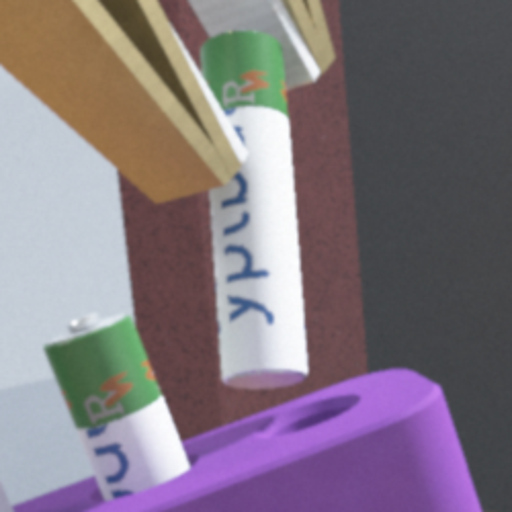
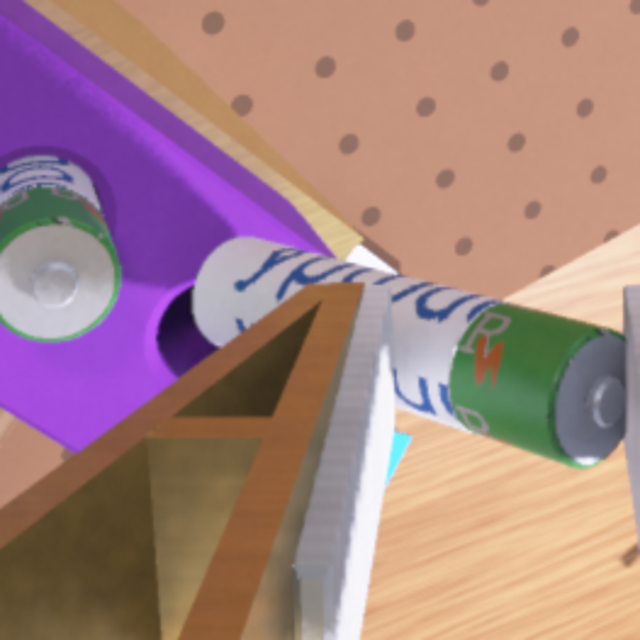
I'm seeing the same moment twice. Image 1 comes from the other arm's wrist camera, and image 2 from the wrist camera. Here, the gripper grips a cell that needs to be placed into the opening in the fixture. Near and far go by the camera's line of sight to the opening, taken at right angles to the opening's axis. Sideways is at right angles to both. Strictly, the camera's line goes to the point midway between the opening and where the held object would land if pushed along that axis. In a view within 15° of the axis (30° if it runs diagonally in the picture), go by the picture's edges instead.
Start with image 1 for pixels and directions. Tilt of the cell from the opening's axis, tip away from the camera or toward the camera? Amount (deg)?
toward, 22°
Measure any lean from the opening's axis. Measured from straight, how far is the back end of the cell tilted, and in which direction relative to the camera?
22°, away from the camera
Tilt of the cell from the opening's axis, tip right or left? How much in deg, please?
left, 15°
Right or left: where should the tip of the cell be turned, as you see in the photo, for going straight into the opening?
right
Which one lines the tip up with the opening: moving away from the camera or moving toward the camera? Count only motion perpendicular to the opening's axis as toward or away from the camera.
toward
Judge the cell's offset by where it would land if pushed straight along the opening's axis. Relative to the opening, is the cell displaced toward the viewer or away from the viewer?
Away from the viewer
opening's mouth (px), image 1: (307, 415)
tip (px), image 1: (265, 380)
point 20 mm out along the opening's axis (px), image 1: (251, 258)
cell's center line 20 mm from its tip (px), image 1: (254, 226)
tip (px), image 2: (237, 291)
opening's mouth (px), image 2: (215, 338)
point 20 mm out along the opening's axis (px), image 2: (255, 420)
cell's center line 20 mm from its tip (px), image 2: (380, 334)
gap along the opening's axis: 4.8 mm
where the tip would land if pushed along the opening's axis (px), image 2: (228, 275)
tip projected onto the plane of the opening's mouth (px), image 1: (278, 416)
